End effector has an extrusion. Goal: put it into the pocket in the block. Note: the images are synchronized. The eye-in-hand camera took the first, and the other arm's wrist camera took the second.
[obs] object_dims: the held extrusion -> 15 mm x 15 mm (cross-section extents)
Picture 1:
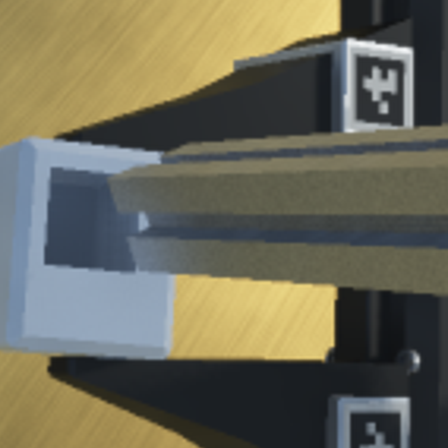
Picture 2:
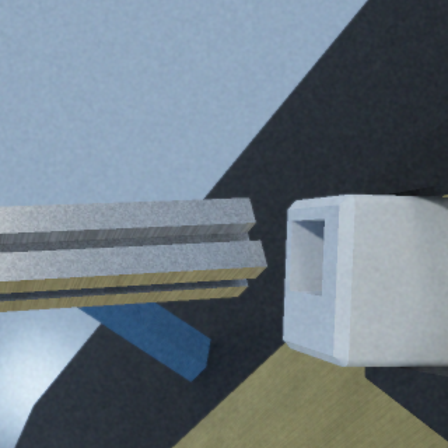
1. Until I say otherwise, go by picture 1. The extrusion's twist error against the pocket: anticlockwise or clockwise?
The twist error is anticlockwise.

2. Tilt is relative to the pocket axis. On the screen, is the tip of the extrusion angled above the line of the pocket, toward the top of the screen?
Yes

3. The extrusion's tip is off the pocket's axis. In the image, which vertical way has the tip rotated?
Up

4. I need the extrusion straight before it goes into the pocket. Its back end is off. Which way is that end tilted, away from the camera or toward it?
Away from the camera.

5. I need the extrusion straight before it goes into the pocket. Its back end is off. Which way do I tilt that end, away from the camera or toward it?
Toward the camera.

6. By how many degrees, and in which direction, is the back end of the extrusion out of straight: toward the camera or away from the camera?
4°, away from the camera

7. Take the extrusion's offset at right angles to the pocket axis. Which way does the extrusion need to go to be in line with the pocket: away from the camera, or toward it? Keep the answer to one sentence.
It needs to go toward the camera.

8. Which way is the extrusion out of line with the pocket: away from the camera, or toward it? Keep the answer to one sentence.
It is out of line away from the camera.
